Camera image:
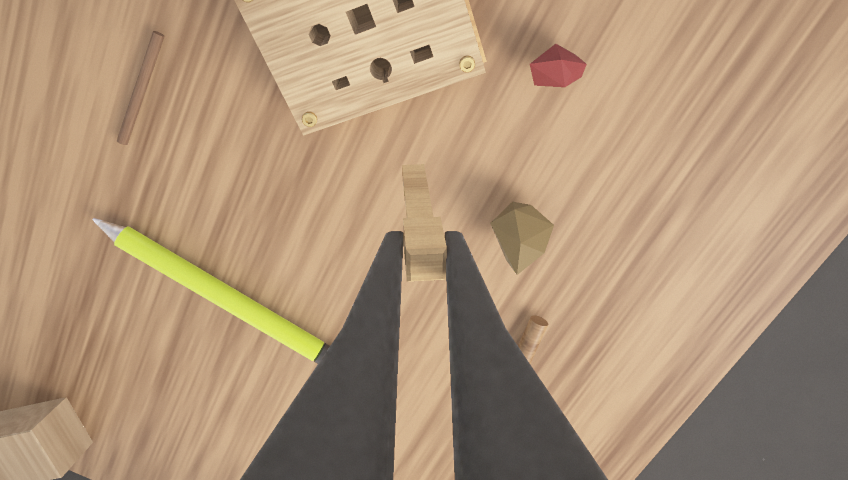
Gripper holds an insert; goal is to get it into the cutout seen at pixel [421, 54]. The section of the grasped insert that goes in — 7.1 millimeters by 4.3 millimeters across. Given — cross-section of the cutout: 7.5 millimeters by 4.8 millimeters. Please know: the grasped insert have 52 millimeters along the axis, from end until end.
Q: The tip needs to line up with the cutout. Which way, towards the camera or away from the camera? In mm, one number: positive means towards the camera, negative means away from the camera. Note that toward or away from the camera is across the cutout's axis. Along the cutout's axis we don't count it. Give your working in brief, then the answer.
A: Tip at (413, 170), cutout at (421, 54)
Gap along the axis ≈ 43.7 mm
Pushed straight in, it lands at (414, 117)
Its miss has a component of 63.7 px away from the camera
Scale that way ≈ 2.63 px/mm
Offset = 63.7 / 2.63 = 24.2 mm
=> +24.2

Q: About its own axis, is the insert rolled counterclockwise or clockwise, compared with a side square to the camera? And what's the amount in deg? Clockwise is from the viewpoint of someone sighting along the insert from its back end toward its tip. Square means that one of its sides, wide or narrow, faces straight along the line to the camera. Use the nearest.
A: 7° clockwise

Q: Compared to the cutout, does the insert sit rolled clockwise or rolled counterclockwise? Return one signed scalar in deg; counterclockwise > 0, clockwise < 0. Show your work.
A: Across its tip, its midline runs from (402, 170) to (424, 169)
Matched to the cutout, that would run from (402, 173) to (423, 166)
So it's rolled about 20° clockwise
=> -20

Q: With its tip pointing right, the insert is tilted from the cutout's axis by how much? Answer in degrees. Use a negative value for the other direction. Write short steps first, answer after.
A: Tip at (413, 170)
50 mm back along its center line: (426, 262)
If it were straight, that would be at (409, 263)
The difference has a component of 16.1 px right
At about 4.03 px/mm, that's 16.1 / 4.03 = 4.0 mm
Its back end leans asin(4.0 / 50) = 5° that way, so its tip points left
=> -5

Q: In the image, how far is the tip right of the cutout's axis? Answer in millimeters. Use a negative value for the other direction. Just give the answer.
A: -2.0
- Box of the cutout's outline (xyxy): [409, 44, 433, 63]
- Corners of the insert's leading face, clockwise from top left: (401, 164), (424, 163), (424, 175), (402, 176)
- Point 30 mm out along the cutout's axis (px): (421, 81)
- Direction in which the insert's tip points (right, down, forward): [-0.08, -0.56, 0.82]
